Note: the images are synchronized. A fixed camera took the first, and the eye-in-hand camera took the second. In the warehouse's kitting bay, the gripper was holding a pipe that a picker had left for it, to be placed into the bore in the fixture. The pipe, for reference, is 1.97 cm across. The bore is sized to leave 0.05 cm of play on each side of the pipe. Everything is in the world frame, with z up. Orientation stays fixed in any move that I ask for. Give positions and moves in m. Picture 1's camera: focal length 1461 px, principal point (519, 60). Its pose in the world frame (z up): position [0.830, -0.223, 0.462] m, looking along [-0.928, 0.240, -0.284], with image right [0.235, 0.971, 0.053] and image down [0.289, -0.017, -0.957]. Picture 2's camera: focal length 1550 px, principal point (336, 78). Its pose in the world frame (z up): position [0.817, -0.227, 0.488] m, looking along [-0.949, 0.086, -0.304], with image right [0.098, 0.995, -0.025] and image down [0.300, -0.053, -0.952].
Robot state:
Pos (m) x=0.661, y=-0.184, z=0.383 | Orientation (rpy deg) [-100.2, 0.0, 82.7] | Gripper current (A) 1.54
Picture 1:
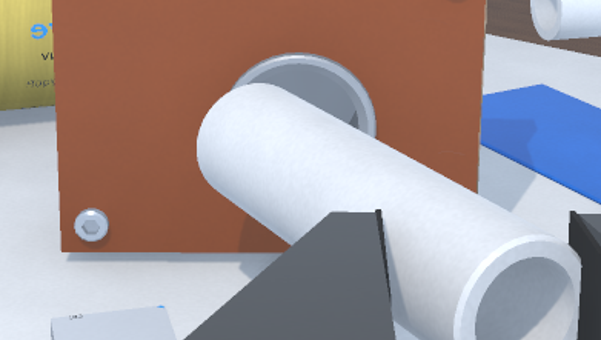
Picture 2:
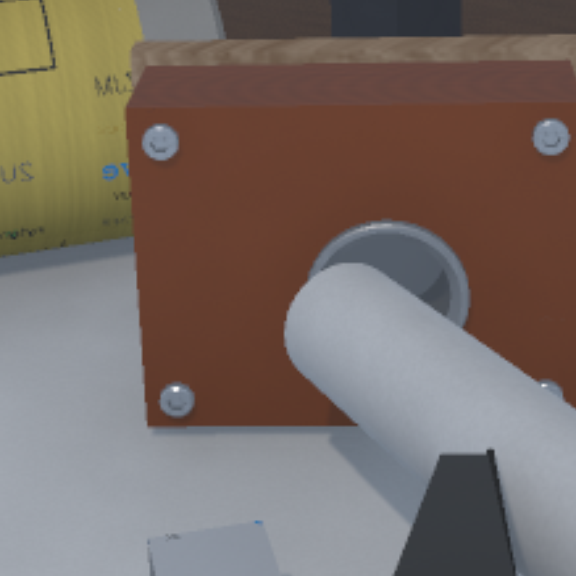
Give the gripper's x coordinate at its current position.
0.661 m
